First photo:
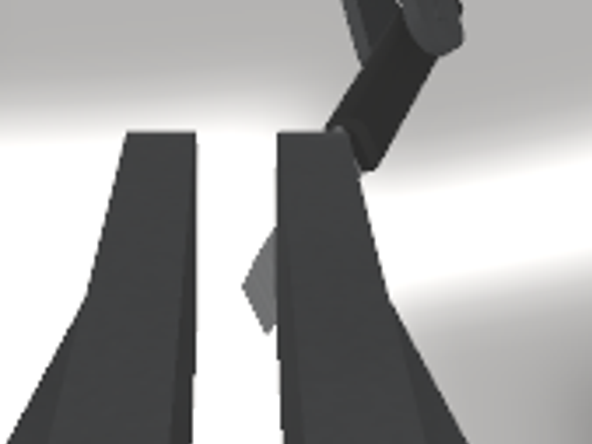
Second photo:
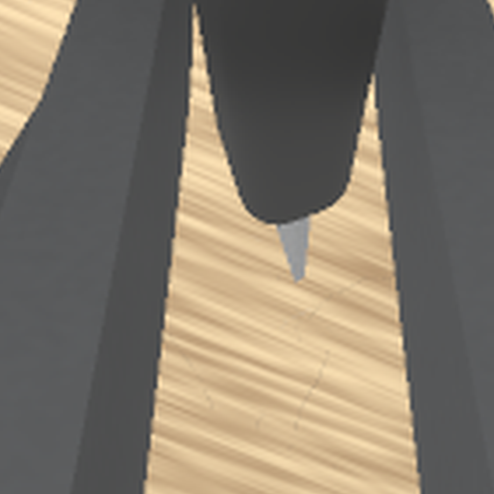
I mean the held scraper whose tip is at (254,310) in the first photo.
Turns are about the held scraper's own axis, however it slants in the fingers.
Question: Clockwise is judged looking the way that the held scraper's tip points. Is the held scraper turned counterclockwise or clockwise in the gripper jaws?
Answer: Counterclockwise
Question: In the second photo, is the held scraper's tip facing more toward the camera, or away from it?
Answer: Away
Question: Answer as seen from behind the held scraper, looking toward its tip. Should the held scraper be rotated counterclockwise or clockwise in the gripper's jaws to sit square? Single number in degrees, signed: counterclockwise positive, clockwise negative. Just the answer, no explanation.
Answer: -19
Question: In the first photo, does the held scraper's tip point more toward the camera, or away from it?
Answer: Toward
